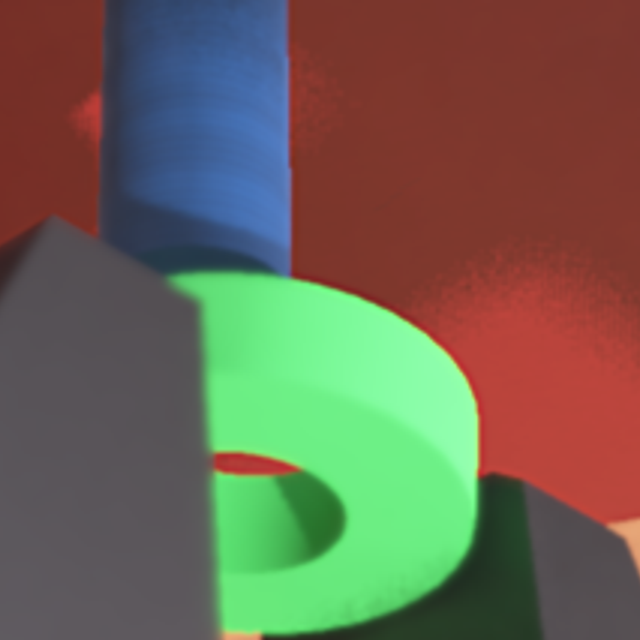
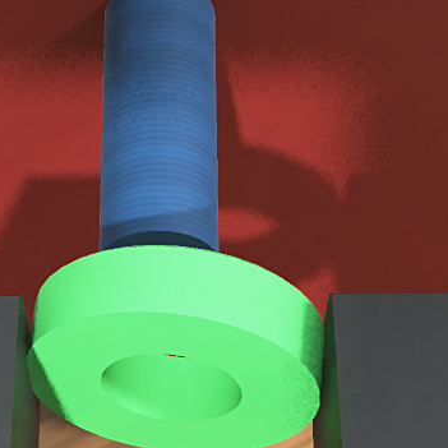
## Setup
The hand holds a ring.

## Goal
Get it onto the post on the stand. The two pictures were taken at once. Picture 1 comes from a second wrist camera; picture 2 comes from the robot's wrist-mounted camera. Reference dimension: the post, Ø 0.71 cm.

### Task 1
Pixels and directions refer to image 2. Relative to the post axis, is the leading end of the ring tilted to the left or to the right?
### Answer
Right

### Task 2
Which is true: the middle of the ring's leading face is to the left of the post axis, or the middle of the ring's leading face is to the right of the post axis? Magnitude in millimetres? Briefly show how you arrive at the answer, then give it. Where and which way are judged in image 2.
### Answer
Leading end at (180,323), post at (158,264)
Gap along the axis ≈ 4.8 mm
Pushed straight on, it lands at (179,252)
Its miss has a component of 20.9 px to the right
Scale that way ≈ 16.98 px/mm
Offset = 20.9 / 16.98 = 1.2 mm
Answer: 1.2 mm right

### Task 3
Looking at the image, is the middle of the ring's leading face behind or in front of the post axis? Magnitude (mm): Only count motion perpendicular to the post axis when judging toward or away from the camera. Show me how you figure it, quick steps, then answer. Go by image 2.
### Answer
Image 2: leading end at (180,323), post at (158,264)
Image 1: leading end at (242,414), post at (193,300)
Let g be the gap along the axis, d the offset away from image 2's camera, and s the offset to the right in image 2
s ≈ 1.2 mm
In image 2 it looks 3.4 mm out along the axis: 0.85 g + 0.53 d = 3.4
In image 1 it looks 1.8 mm across the axis (right is positive): -0.72 d + 0.7 s = 1.8
Solving: g = 4.8 mm, d = -1.3 mm
Answer: 1.3 mm in front
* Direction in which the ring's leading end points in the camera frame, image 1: [0.09, -0.87, 0.49]
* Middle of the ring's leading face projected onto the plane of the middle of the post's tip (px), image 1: (241,300)
